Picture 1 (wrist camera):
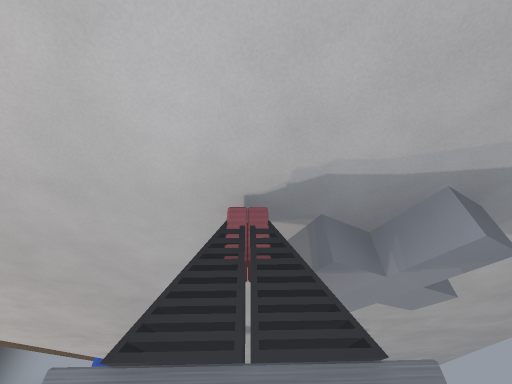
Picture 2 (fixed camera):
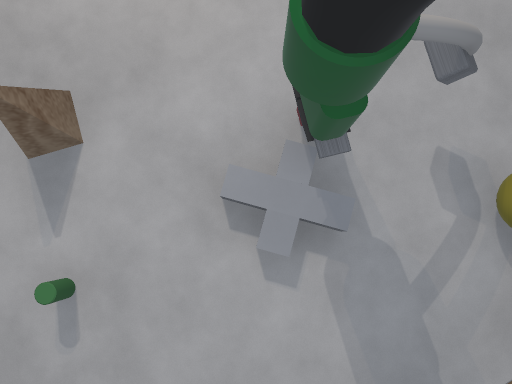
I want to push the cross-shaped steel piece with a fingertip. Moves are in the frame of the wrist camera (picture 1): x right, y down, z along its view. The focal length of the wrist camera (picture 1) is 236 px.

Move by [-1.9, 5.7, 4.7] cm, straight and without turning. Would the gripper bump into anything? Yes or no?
No

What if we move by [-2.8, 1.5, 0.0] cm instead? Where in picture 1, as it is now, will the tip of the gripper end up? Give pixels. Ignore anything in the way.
[182, 256]
